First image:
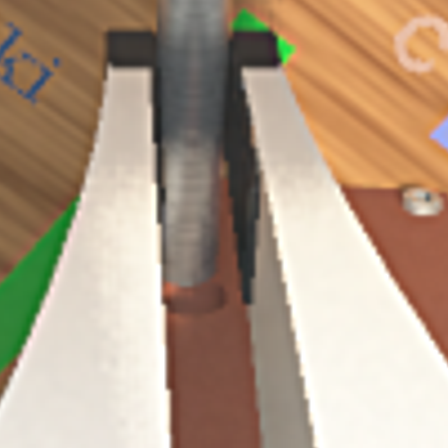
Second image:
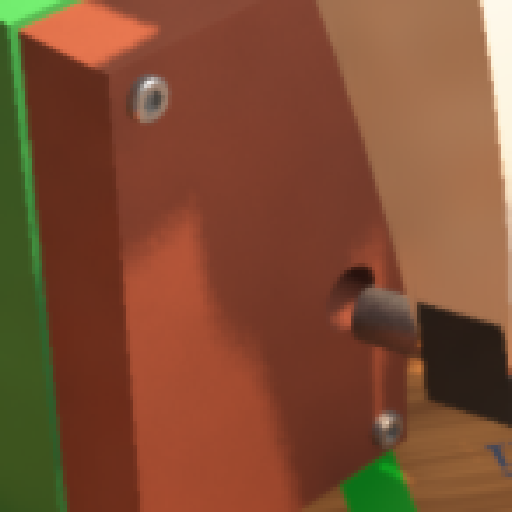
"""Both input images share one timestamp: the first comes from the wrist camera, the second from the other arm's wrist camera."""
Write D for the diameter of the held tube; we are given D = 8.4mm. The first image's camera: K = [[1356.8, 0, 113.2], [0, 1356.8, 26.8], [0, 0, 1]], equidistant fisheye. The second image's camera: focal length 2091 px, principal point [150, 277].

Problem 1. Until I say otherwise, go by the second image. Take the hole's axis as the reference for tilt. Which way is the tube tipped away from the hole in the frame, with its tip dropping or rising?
dropping
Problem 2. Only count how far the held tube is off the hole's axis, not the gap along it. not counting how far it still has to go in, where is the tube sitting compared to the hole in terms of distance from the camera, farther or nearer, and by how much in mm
farther, 1.3 mm
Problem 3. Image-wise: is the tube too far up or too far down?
Too far down
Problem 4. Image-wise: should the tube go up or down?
Up
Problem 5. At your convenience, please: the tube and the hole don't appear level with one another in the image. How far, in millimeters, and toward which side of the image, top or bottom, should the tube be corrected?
Toward the top, 0.8 mm
